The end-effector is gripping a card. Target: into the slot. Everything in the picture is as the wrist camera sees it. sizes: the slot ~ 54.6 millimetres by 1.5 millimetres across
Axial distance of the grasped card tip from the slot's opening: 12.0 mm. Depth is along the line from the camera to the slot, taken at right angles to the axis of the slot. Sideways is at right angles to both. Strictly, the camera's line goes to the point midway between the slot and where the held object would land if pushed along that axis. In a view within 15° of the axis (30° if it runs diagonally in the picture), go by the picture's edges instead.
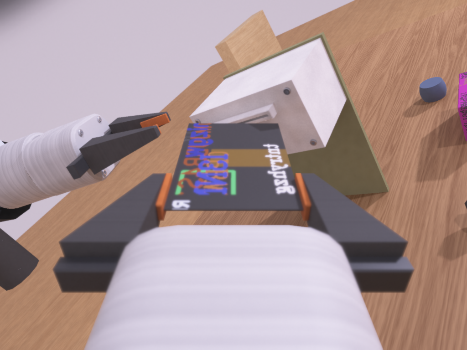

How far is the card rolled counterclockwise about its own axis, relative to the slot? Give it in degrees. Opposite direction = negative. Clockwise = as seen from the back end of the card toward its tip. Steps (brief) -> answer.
Across its tip, its midline runs from (191, 123) to (275, 123)
Matched to the slot, that would run from (198, 143) to (270, 102)
So it's rolled about 31° clockwise
Answer: -31

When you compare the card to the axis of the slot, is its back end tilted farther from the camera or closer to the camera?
Closer

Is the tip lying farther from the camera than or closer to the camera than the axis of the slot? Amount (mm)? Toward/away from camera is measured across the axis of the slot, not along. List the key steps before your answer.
Tip at (233, 123), slot at (234, 125)
Gap along the axis ≈ 12.0 mm
Pushed straight in, it lands at (241, 113)
Its miss has a component of 14.3 px closer to the camera
Scale that way ≈ 1.13 px/mm
Offset = 14.3 / 1.13 = 12.7 mm
Answer: Closer, 12.7 mm

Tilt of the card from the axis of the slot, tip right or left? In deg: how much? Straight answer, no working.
Left, 14°
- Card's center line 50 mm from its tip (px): (233, 164)
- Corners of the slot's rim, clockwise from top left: (206, 132), (266, 114), (267, 116), (207, 134)
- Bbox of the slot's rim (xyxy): [206, 114, 267, 134]
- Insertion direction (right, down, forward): [0.44, -0.66, 0.61]
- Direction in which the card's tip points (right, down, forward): [0.00, -0.52, 0.85]
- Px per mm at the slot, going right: 1.5
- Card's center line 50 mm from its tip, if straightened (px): (190, 178)
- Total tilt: 30°
